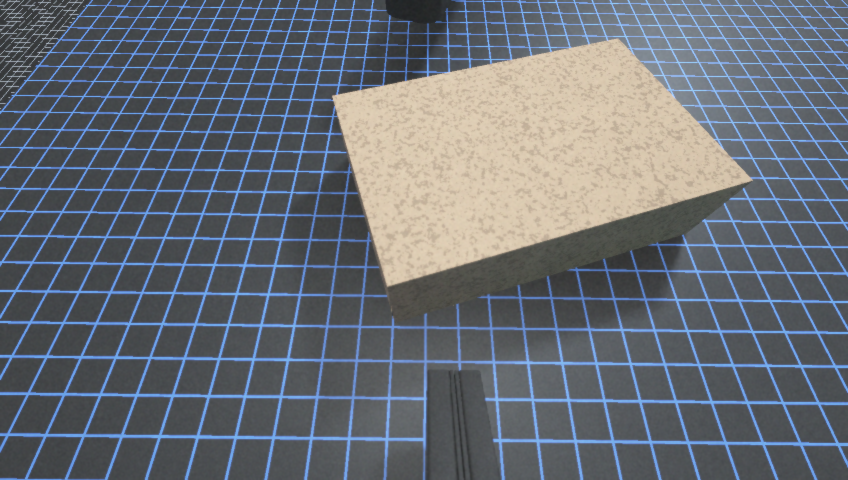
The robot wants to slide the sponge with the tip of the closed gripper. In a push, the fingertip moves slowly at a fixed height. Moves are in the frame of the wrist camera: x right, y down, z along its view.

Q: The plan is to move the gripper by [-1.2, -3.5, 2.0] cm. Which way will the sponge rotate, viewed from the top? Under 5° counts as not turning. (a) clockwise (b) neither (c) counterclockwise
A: a
